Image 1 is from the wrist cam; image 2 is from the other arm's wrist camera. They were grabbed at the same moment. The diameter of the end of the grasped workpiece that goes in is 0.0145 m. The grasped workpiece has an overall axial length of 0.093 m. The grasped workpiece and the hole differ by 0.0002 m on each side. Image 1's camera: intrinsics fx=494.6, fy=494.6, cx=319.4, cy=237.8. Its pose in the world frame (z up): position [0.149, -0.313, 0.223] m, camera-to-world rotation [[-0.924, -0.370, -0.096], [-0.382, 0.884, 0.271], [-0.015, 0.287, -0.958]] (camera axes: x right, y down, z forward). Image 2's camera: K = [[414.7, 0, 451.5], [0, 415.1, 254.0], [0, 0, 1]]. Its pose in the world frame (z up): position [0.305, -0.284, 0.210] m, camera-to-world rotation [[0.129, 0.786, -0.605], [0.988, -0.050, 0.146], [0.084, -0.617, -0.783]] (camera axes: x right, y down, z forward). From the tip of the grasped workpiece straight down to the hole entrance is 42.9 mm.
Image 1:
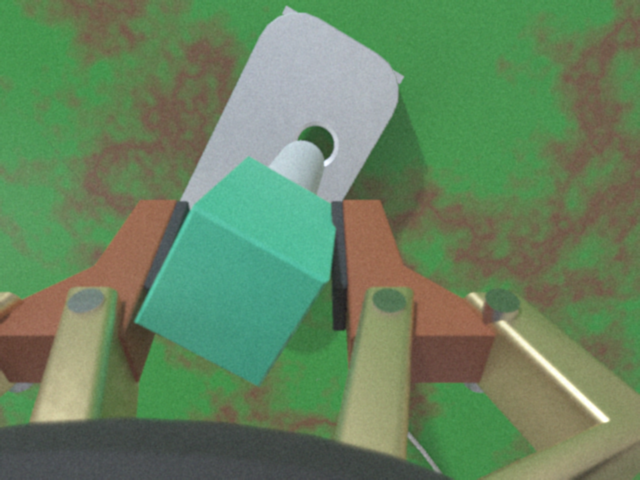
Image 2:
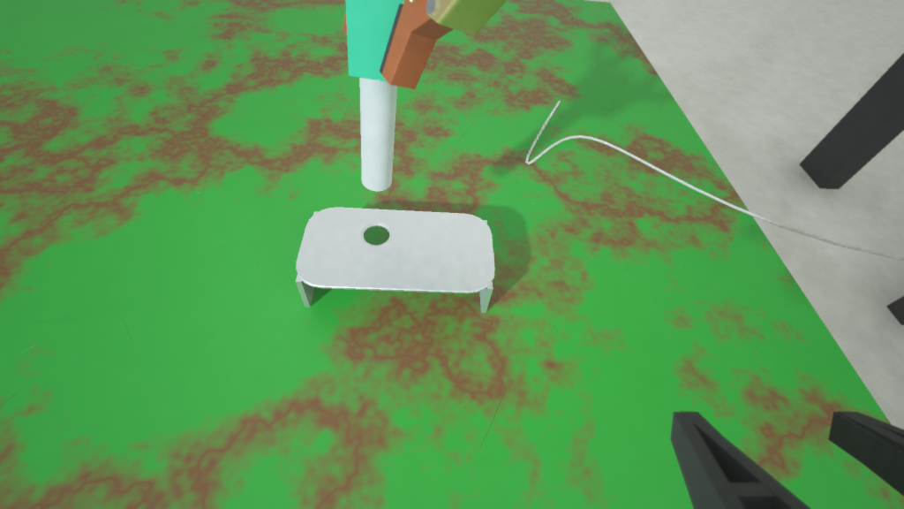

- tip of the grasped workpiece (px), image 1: (301, 164)
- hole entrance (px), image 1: (315, 145)
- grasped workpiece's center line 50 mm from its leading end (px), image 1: (276, 210)
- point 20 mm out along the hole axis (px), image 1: (314, 151)
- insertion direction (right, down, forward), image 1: [0.02, -0.29, 0.96]
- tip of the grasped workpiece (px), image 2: (376, 180)
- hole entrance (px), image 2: (376, 234)
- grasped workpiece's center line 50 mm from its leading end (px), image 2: (378, 87)
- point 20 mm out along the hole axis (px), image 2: (374, 209)
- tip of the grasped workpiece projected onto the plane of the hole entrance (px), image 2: (381, 237)
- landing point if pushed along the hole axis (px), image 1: (306, 148)
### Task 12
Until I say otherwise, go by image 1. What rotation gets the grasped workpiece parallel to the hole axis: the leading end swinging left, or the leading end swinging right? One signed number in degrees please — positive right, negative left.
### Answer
-3
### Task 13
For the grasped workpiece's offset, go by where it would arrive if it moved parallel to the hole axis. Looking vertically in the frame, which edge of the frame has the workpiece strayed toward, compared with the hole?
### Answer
The bottom edge
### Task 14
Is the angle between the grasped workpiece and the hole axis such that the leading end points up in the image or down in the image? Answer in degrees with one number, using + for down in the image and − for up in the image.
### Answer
-3
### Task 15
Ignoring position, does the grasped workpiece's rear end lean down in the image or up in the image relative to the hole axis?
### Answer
down
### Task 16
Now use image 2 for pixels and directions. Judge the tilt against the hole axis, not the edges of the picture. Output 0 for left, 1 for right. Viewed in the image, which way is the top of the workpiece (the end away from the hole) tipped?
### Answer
1
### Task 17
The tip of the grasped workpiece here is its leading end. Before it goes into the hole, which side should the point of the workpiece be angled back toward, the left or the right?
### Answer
It should be angled back toward the right.
